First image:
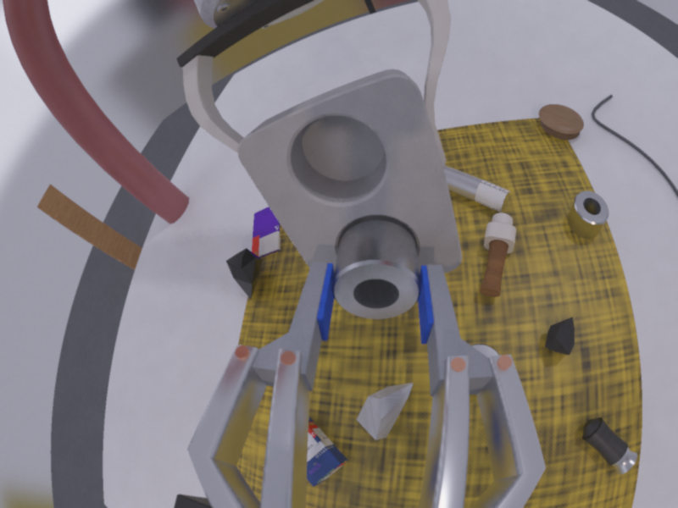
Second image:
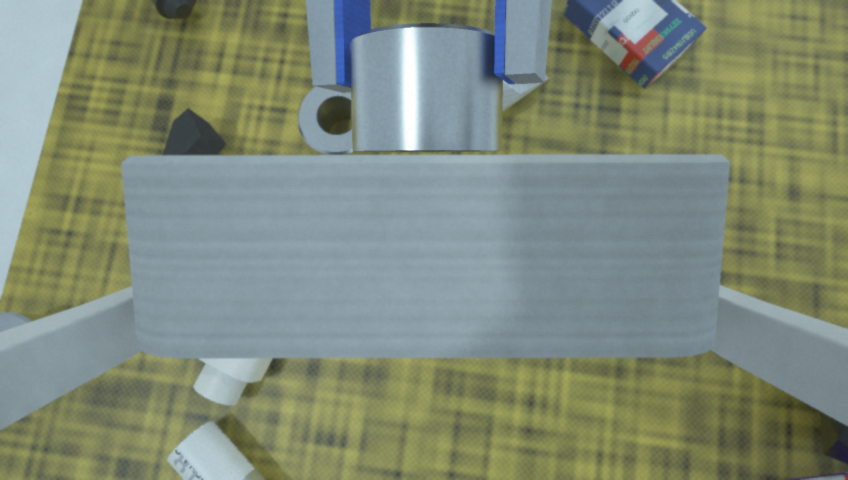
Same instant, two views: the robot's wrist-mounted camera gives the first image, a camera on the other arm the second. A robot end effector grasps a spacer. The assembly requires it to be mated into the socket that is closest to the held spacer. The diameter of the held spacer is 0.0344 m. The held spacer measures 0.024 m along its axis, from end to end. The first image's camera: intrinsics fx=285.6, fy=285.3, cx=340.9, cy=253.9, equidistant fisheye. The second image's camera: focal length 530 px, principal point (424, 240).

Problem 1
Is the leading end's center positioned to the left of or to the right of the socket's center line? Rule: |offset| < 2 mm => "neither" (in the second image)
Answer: neither

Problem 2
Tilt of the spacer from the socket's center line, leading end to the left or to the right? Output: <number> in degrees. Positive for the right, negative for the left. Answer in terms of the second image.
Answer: 0
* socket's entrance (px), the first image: (377, 250)
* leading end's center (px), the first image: (377, 252)
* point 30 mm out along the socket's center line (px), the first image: (375, 303)
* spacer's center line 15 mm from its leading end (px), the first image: (376, 276)
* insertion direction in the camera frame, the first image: [0.11, -0.67, 0.74]
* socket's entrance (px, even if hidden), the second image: (427, 157)
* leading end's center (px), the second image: (427, 151)
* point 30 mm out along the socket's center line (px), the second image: (426, 21)
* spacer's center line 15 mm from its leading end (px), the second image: (426, 84)
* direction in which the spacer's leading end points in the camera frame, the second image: [0.00, 0.99, 0.15]
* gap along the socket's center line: 1.4 mm
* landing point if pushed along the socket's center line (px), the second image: (427, 157)
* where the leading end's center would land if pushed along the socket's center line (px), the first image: (377, 250)

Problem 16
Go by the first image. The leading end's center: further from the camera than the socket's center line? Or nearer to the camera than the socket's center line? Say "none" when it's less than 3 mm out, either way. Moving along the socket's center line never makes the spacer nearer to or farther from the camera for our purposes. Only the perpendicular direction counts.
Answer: none
